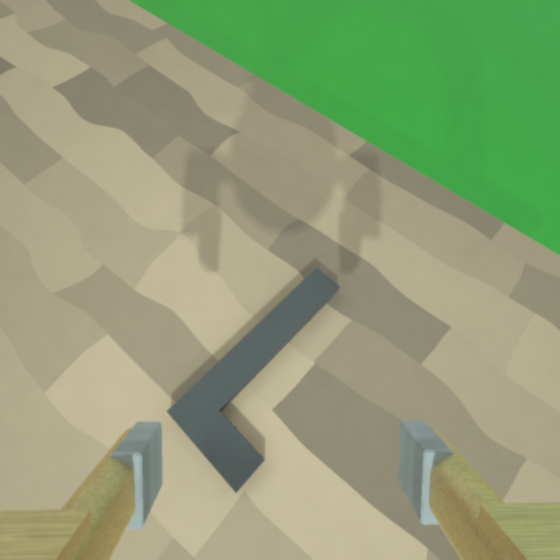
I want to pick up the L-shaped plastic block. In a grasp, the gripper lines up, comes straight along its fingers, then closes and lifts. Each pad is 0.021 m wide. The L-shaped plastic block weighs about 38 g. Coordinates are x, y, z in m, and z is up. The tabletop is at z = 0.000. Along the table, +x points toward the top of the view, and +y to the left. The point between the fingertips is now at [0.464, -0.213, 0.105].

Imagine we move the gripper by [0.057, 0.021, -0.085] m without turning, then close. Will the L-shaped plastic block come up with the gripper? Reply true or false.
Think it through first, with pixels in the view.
Open fingertips: [179, 351] and [308, 351]
Their height above the table: 0.021 m
Way in: clear.
Between the pads: nothing. They close 0.006 m short of it.
Answer: false
